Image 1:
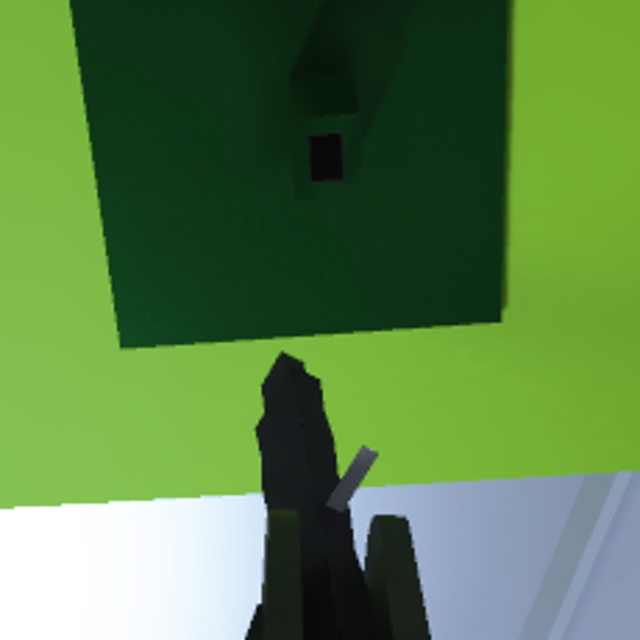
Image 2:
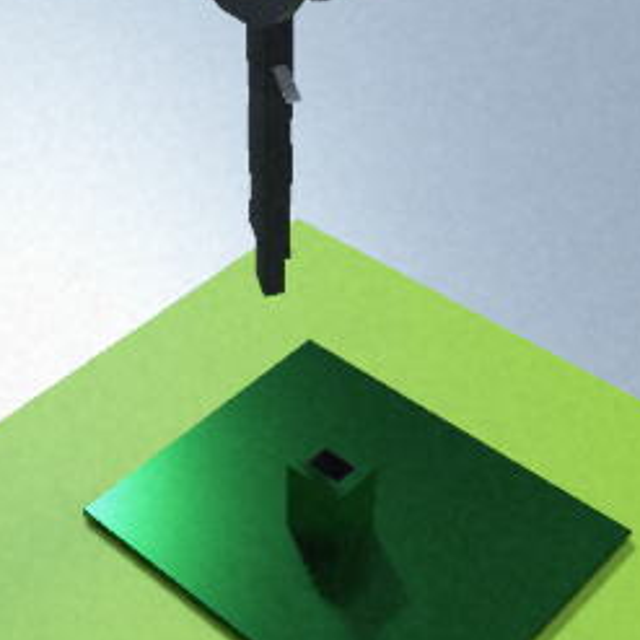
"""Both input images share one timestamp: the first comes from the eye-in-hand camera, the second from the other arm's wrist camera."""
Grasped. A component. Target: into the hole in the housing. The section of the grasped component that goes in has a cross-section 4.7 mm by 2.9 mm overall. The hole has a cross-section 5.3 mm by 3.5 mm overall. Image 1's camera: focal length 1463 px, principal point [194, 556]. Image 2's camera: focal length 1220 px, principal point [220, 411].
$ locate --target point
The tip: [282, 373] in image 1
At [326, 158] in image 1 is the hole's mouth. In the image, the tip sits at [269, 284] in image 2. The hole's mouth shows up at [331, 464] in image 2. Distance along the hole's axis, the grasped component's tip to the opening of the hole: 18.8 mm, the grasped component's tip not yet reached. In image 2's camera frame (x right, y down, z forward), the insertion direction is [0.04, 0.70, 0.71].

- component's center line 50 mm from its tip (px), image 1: [324, 619]
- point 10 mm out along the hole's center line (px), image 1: [328, 191]
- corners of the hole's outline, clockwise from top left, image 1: [309, 136], [340, 133], [342, 179], [312, 181]
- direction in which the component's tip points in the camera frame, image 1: [-0.02, -0.51, 0.86]
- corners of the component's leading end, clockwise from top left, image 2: [255, 274], [275, 270], [284, 294], [263, 298]
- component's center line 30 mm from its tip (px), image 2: [269, 103]
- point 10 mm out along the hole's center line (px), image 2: [333, 413]
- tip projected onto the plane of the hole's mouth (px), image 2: [271, 383]
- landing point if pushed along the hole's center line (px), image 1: [281, 298]
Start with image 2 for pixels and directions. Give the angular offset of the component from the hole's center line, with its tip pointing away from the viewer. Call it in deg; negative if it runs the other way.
6
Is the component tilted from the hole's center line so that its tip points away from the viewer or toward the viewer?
away
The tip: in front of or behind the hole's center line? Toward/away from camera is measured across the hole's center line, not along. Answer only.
behind
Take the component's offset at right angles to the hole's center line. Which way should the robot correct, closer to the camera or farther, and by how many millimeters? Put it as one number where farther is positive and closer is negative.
-15.9 mm
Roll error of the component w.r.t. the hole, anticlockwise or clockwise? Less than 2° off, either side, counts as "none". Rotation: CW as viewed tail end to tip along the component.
clockwise
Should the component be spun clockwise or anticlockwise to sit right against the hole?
anticlockwise
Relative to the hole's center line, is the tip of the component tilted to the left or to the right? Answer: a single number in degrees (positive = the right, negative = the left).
-1
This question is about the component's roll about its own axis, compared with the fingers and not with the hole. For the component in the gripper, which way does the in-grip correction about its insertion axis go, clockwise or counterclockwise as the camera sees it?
counterclockwise
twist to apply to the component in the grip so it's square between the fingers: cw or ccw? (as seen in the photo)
ccw
